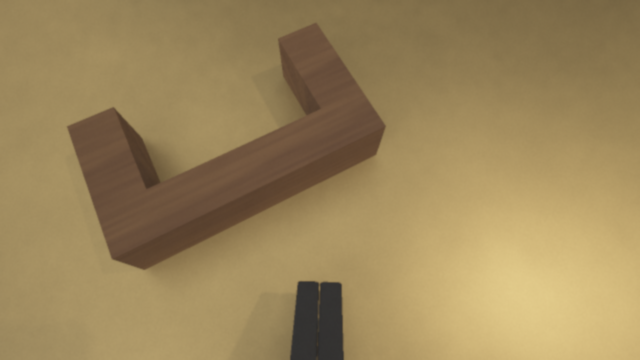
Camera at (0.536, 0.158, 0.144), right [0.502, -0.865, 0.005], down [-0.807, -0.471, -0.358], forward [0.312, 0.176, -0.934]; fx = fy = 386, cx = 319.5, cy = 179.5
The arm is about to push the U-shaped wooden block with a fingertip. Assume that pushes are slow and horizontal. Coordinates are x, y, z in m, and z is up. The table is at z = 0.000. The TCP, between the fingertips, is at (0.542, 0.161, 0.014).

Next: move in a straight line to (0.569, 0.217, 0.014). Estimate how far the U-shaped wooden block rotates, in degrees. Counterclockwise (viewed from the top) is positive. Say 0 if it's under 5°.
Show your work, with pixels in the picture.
The push goes from (318, 305) to (224, 158).
In the picture, it goes mostly up.
The center of mass is at (240, 156).
The push's line passes left of the center of mass.
Pushing up, left of the center of mass, turns it clockwise.
Answer: -21

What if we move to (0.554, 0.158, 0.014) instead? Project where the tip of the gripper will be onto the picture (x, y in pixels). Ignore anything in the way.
(345, 278)

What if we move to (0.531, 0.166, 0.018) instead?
(287, 328)
